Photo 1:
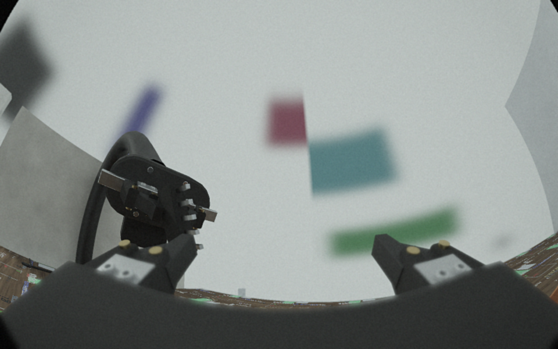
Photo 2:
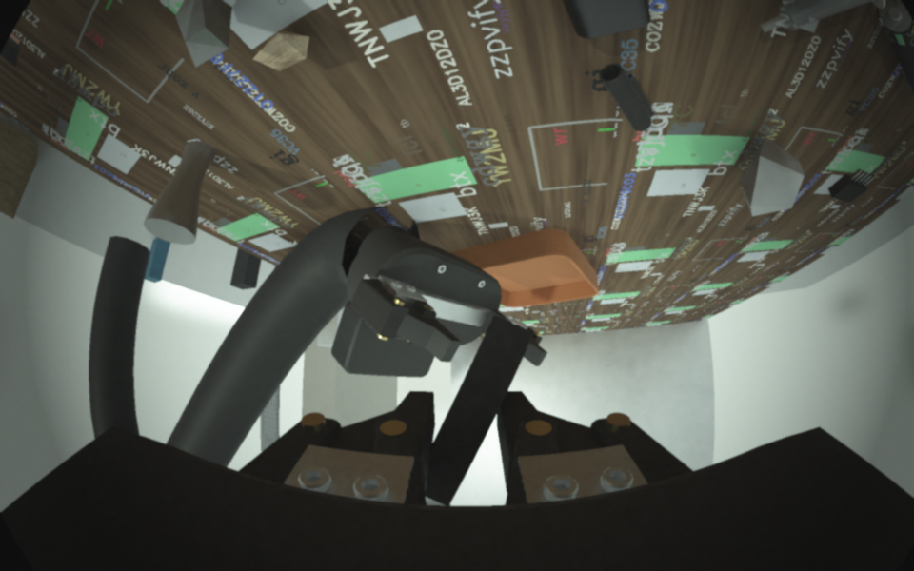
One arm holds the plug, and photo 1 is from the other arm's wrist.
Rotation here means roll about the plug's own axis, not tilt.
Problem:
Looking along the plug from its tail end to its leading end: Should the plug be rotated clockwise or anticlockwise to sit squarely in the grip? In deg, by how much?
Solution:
Anticlockwise, 25.1°
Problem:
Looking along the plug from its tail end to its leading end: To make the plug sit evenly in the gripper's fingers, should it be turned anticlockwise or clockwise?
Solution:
Anticlockwise
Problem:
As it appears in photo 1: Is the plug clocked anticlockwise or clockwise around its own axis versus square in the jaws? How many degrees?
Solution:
Anticlockwise, 25.1°
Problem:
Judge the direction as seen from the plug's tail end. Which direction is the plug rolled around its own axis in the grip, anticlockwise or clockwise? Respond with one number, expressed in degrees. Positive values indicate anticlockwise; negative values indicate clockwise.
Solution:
-25.1
